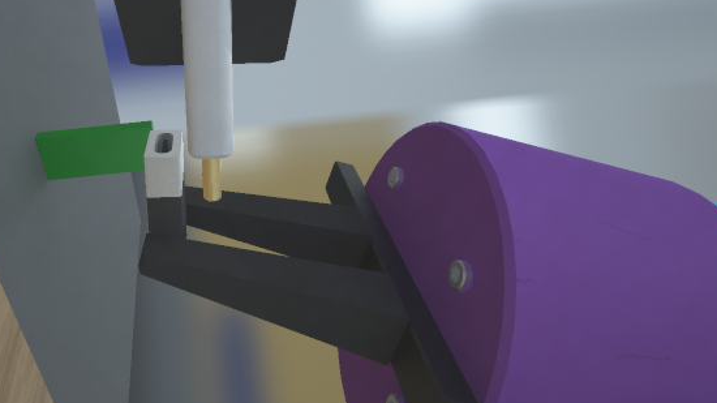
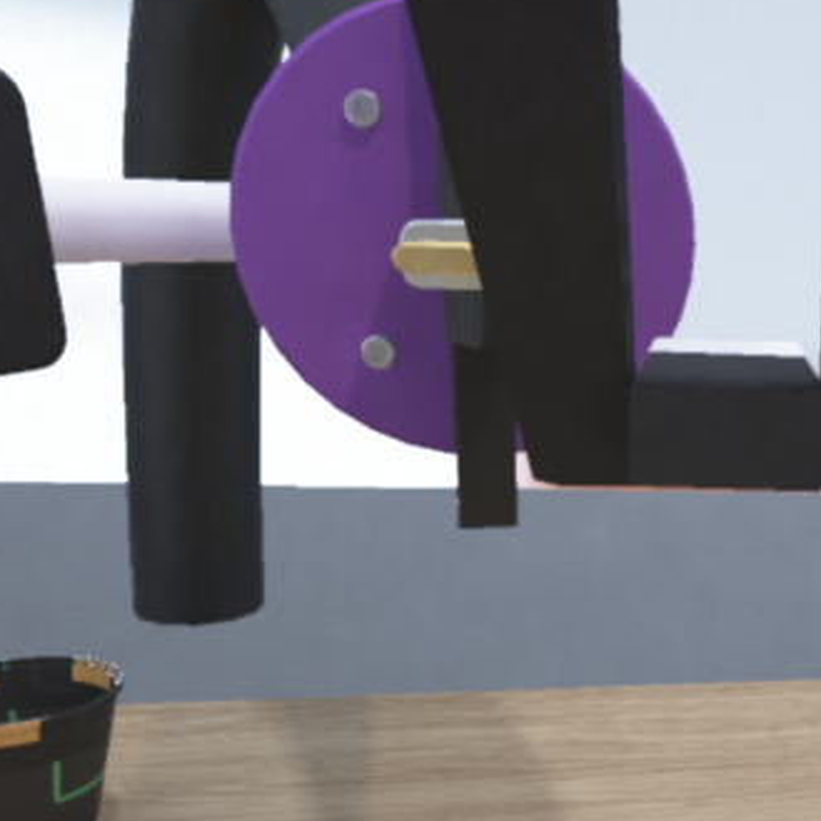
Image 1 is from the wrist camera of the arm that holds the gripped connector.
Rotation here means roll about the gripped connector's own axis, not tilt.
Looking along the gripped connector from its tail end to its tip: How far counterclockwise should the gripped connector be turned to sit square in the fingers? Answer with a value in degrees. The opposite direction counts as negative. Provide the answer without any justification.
0
